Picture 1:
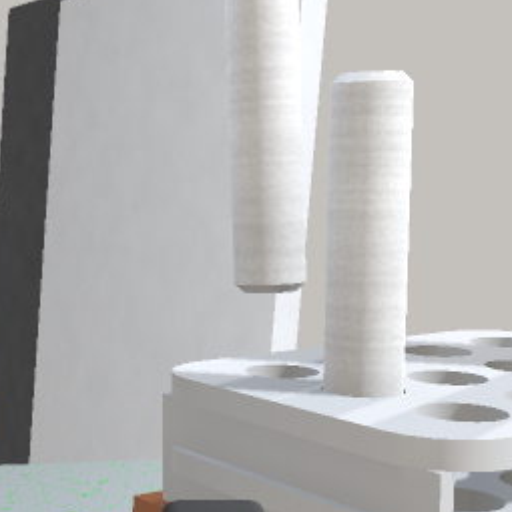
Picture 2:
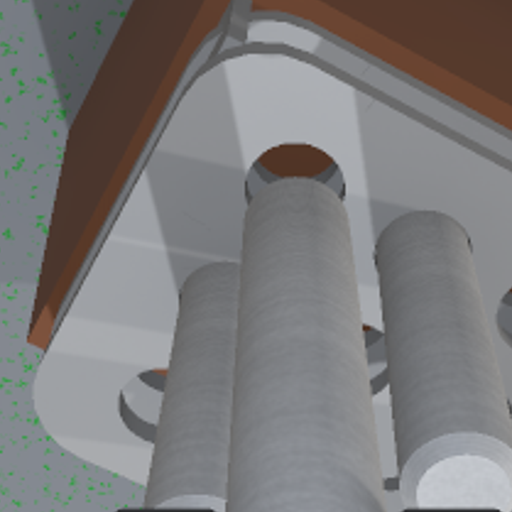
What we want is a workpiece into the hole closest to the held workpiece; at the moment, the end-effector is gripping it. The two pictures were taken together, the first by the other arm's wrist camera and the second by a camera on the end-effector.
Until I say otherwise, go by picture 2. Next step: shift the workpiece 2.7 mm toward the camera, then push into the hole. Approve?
No. That move goes the wrong way. Swing the workpiece's rear end 3° away from the camera, pivoting on its tip. Shift the workpiece 2.7 mm away from the camera. Then push it straight in.
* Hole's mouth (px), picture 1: (281, 371)
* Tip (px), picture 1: (270, 291)
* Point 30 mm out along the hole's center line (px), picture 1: (283, 225)
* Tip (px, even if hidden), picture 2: (296, 221)
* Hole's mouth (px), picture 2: (295, 189)
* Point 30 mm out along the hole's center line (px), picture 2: (292, 286)
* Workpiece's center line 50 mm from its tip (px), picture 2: (302, 410)
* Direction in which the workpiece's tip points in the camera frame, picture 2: [-0.02, -0.44, 0.90]
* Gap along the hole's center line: 16.5 mm
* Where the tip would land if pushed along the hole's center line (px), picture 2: (297, 173)
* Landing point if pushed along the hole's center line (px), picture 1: (268, 369)
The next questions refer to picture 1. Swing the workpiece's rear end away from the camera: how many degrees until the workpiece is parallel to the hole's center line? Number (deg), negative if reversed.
-2
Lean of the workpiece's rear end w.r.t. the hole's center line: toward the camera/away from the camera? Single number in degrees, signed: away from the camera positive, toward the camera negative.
2
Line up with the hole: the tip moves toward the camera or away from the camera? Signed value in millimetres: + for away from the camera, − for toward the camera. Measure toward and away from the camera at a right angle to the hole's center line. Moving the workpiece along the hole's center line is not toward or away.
-1.2
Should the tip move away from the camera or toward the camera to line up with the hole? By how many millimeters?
Toward, 1.2 mm
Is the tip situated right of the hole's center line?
No
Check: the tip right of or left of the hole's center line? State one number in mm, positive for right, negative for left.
-2.4
